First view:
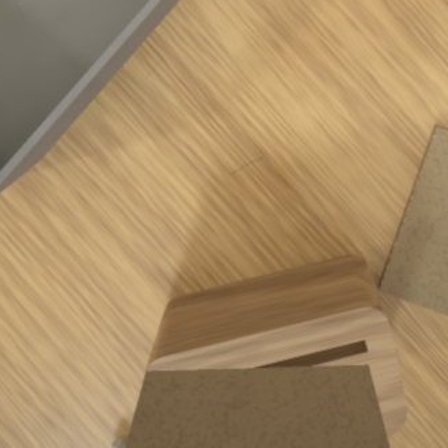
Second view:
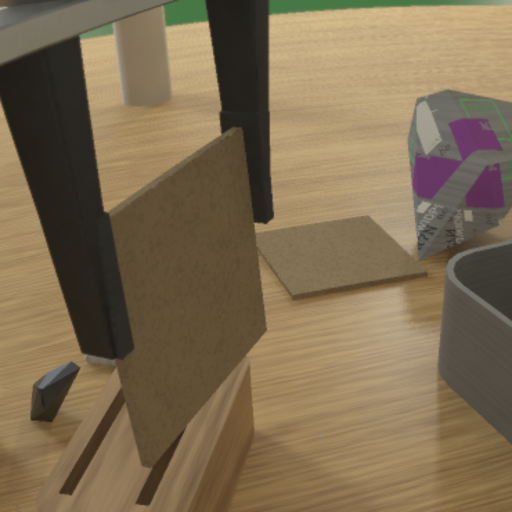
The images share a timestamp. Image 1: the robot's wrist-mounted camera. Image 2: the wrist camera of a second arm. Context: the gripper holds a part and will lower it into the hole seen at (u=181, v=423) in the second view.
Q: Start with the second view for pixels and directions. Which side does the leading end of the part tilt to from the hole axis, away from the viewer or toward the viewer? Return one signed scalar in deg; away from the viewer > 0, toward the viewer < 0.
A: -1.2
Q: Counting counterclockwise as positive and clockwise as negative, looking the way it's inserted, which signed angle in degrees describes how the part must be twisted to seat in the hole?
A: 12.6°
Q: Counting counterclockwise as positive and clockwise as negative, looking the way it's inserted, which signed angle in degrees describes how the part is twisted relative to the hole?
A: -12.6°
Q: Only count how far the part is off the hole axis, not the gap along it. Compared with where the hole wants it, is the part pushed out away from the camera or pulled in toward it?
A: Pulled in
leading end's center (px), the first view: (258, 371)
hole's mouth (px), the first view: (265, 371)
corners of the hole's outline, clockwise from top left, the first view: (161, 390), (365, 339), (368, 351), (163, 403)
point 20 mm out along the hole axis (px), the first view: (265, 431)
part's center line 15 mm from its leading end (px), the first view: (258, 422)
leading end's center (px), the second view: (210, 391)
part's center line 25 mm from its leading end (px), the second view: (196, 310)
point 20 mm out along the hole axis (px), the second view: (173, 363)
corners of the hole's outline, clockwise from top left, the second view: (207, 356), (219, 357), (149, 506), (134, 504)
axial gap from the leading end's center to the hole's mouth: 1.2 cm
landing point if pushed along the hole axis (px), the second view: (214, 426)
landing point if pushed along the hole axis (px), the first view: (259, 341)
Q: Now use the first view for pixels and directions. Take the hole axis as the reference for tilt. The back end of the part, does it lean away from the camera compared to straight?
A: Yes
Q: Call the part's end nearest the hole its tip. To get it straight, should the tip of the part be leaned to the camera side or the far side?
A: Lean it 3.2° to the far side.
